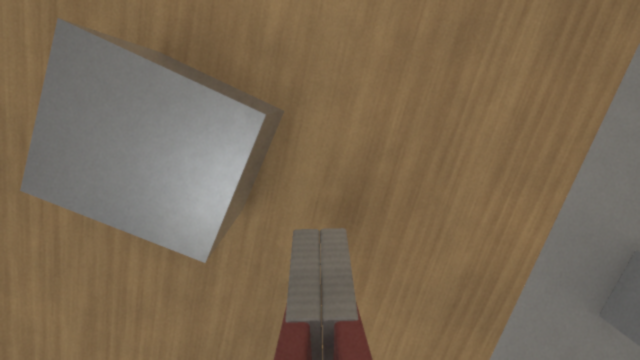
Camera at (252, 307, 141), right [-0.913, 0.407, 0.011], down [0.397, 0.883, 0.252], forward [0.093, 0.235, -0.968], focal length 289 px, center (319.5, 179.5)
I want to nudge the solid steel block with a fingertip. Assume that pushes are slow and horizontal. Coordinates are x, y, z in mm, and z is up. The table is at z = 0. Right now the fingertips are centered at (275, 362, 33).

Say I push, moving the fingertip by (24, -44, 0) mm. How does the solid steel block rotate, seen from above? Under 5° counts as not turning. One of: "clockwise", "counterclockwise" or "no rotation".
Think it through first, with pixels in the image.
The push goes from (320, 252) to (215, 180).
In the image, it goes mostly left.
The center of mass is at (178, 142). Projected to the push's height, it's at (169, 145).
The push's line passes through the center of mass.
Pushing left, through the center of mass, slides it with almost no turn.
Answer: no rotation

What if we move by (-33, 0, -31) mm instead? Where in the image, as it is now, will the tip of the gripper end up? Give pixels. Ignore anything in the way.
(379, 197)

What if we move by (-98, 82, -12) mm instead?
(570, 303)
